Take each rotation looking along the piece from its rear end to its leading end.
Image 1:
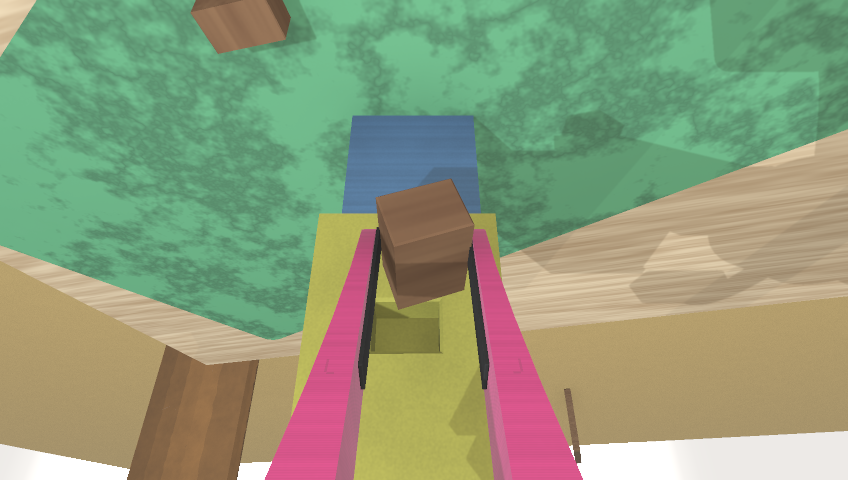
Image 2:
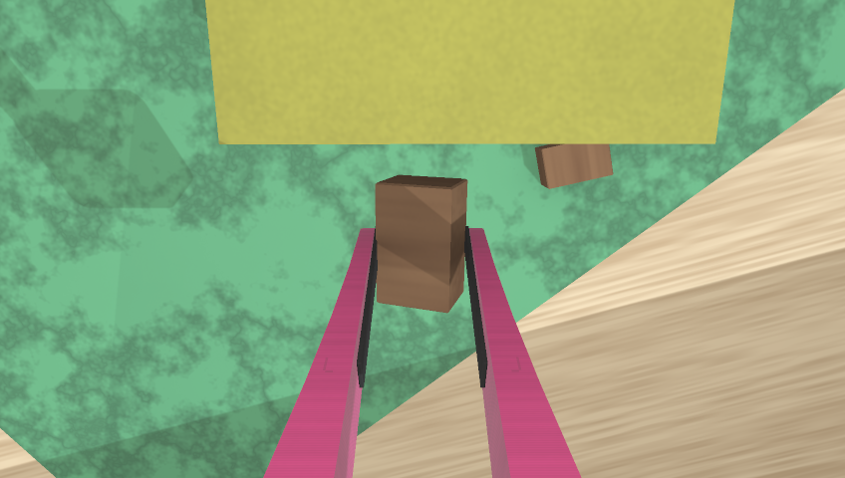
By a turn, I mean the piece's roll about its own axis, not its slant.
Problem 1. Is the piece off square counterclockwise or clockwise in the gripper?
counterclockwise

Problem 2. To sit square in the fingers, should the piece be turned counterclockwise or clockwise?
clockwise
